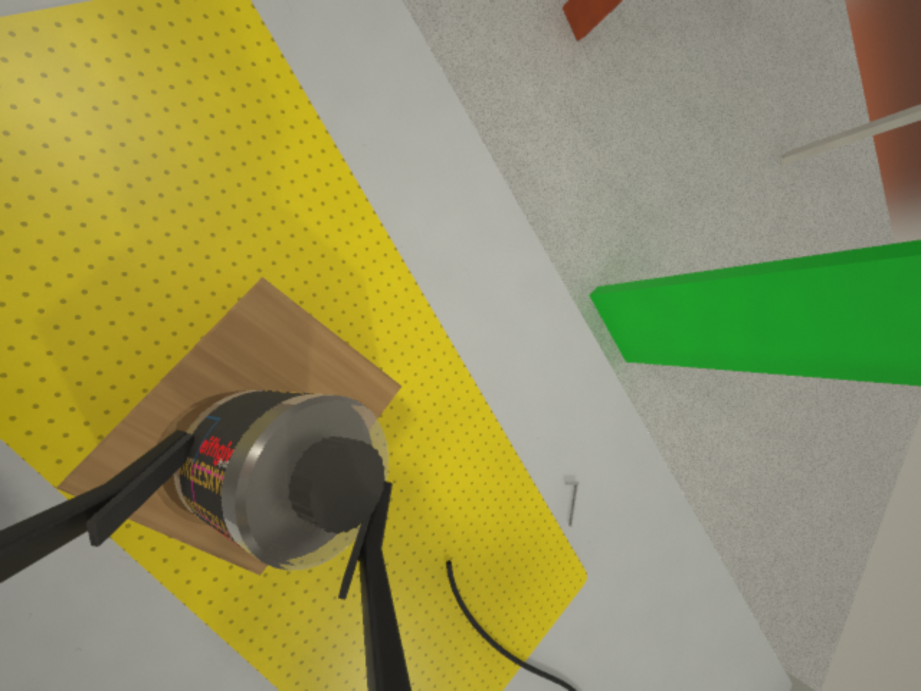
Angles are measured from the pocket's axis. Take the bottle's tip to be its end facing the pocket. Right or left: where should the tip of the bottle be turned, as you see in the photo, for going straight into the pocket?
right
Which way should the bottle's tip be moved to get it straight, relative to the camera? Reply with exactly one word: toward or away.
toward
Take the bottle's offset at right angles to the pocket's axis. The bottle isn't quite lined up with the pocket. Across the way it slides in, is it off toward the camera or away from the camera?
toward
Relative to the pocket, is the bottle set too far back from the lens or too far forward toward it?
Too far forward toward the lens, 8 mm.
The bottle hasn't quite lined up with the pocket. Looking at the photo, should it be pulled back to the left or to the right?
It should be pulled back to the left.
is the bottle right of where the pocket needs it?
yes
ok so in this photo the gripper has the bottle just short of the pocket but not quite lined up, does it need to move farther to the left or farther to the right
farther to the left
